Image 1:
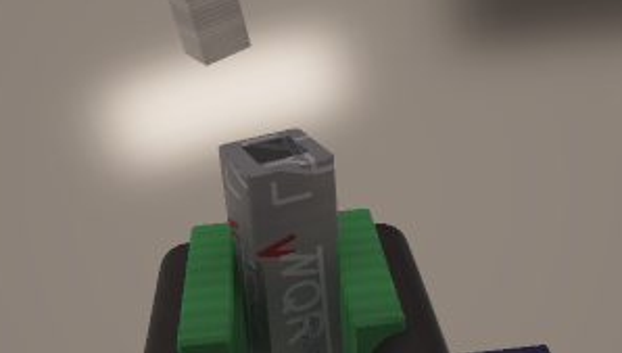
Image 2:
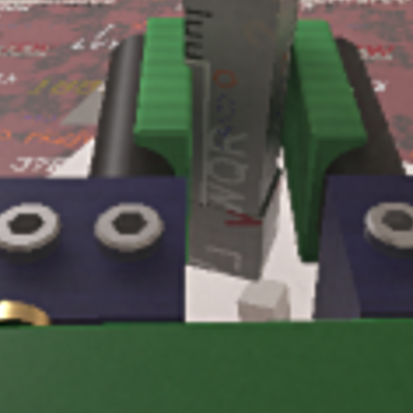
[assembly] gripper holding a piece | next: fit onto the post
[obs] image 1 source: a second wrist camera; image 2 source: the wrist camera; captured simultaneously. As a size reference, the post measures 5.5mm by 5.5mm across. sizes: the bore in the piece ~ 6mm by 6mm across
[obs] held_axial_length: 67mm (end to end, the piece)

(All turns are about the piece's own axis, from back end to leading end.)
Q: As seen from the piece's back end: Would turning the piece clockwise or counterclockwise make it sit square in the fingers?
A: Counterclockwise
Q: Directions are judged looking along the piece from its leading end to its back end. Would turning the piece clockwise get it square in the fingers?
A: Yes
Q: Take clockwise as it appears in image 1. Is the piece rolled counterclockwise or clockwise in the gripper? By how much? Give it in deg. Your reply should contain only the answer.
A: 19° counterclockwise
